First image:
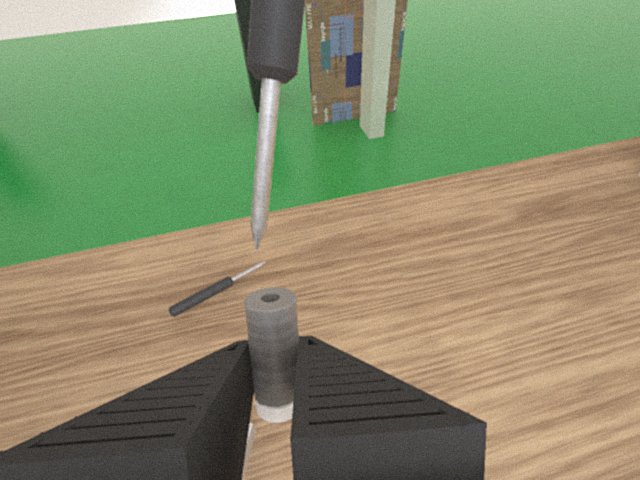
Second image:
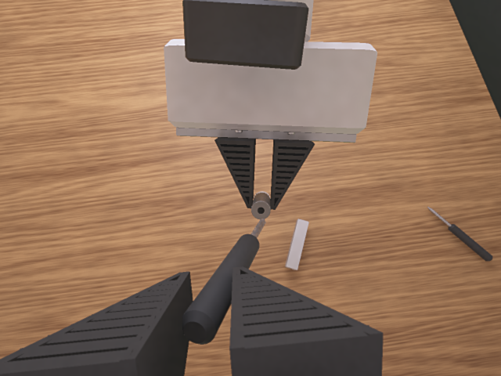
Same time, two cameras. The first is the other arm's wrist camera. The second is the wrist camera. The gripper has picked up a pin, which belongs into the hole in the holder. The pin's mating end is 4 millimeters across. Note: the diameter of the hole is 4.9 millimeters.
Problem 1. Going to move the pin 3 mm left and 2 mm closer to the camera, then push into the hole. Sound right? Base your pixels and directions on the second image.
No. Tilt the pin's tail end 10° right, pivoting on its leading end. Then make that move, and slide it straight in.
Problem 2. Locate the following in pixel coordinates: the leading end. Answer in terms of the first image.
(256, 249)
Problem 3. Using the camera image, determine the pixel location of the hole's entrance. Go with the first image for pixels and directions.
(270, 297)
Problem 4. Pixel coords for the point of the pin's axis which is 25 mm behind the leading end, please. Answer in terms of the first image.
(265, 144)
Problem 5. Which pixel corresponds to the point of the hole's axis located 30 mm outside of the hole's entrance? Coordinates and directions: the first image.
(259, 177)
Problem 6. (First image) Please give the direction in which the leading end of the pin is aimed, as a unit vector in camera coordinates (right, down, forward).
[-0.13, 0.95, 0.28]
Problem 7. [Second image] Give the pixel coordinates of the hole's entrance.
(260, 210)
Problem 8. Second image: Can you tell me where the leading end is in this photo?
(264, 219)
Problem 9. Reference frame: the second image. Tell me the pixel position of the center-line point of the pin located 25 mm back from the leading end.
(255, 233)
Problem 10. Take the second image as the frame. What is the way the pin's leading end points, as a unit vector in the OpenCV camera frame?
[0.23, -0.19, 0.95]
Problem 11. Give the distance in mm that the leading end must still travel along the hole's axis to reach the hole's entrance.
12 mm
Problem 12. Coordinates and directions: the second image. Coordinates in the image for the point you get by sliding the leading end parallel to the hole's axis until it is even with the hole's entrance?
(264, 213)
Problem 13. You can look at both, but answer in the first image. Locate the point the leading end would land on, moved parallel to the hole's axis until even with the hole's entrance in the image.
(261, 294)
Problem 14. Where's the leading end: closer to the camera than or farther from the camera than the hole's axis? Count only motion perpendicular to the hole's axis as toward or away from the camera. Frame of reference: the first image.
Farther
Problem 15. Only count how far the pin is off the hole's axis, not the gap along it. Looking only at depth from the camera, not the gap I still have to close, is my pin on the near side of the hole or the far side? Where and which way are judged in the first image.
It's on the far side.
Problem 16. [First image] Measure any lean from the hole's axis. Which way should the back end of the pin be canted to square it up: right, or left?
It should be canted left.
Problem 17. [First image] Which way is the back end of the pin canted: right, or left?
It's canted right.
